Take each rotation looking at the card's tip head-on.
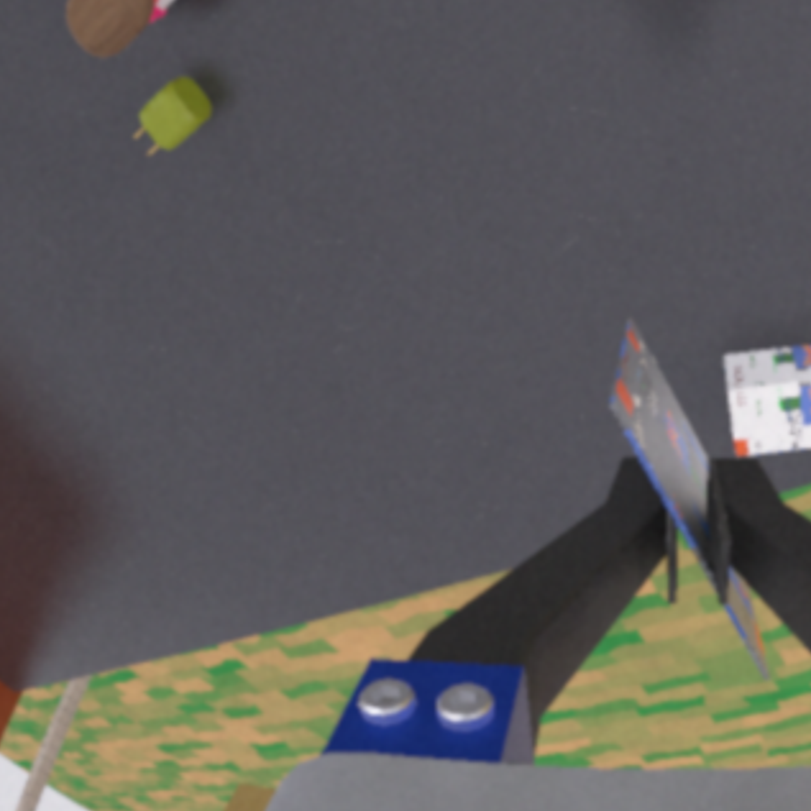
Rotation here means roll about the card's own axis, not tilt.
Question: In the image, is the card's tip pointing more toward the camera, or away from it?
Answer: Away
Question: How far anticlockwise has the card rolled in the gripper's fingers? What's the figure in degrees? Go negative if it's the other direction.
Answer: -28
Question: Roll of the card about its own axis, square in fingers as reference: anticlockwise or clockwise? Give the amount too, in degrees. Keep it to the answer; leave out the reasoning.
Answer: Clockwise, 28 degrees
